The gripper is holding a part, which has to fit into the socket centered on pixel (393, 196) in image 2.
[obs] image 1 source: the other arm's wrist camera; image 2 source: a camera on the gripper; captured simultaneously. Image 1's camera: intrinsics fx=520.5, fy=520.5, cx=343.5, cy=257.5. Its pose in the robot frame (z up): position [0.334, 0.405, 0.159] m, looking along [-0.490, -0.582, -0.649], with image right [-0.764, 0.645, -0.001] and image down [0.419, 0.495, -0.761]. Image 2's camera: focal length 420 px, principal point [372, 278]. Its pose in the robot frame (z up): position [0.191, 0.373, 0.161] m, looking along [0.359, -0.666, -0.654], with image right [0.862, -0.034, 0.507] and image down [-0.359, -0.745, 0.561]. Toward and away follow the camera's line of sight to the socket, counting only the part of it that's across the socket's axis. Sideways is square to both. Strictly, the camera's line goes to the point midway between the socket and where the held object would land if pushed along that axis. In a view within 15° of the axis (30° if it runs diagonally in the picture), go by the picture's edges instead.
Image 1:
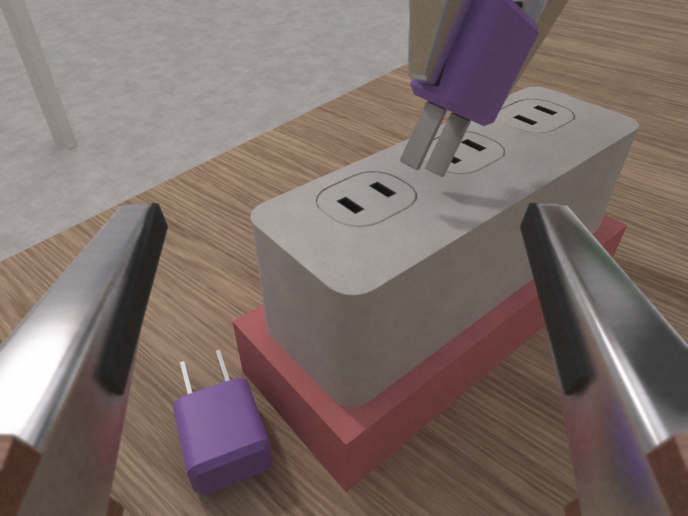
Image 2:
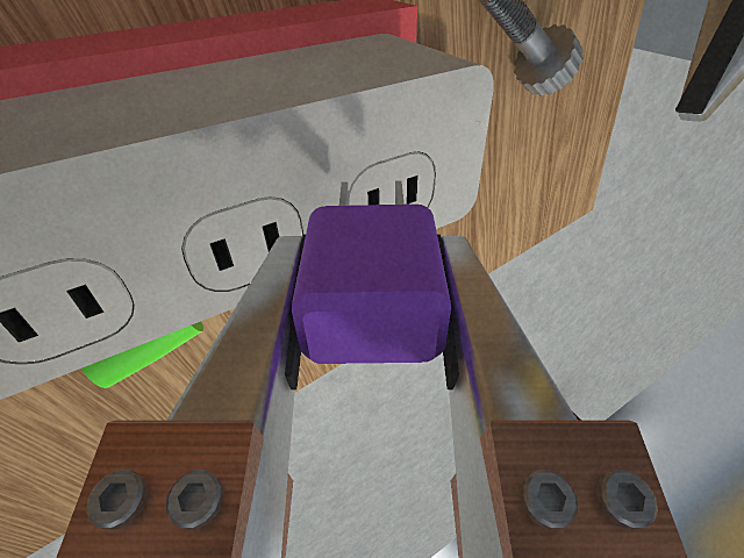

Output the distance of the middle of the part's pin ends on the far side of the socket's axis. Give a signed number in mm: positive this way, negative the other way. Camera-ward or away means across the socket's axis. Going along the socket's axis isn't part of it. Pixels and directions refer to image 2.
-15.0
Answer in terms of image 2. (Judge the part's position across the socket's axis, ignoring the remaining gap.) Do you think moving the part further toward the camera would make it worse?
Yes
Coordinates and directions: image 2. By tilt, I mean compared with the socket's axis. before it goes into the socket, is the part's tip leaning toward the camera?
no
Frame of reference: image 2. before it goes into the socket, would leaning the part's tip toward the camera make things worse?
no
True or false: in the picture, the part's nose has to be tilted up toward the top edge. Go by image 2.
False
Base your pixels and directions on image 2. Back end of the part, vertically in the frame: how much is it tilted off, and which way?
22°, down
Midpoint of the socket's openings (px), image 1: [366, 197]
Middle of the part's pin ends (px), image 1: [421, 169]
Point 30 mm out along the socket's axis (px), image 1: [370, 98]
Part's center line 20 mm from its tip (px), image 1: [454, 101]
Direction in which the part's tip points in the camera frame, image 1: [-0.39, 0.87, 0.31]
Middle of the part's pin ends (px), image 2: [371, 192]
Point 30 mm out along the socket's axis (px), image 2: [462, 252]
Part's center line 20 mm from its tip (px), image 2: [371, 241]
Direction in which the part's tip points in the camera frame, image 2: [0.00, -0.66, 0.75]
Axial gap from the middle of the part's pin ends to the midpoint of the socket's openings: 8.9 mm
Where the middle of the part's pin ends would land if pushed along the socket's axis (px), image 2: [354, 177]
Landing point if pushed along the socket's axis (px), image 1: [418, 196]
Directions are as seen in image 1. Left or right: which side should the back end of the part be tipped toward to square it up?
Left
